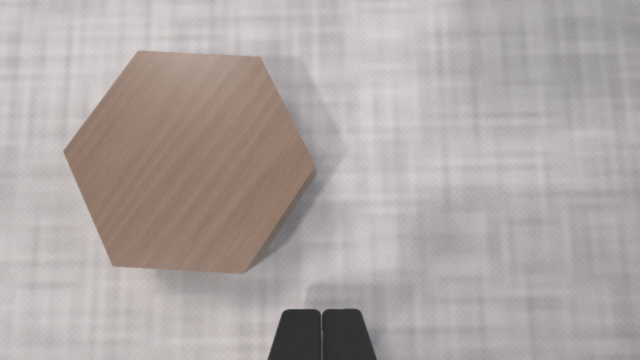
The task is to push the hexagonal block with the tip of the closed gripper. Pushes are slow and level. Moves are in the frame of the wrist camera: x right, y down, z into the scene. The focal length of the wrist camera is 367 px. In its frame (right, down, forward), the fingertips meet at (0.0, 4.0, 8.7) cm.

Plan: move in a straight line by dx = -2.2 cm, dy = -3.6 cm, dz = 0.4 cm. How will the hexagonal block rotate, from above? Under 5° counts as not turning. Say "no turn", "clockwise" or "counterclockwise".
no turn

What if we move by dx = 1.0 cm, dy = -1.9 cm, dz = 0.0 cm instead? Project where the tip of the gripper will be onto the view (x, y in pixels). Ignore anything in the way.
(364, 271)
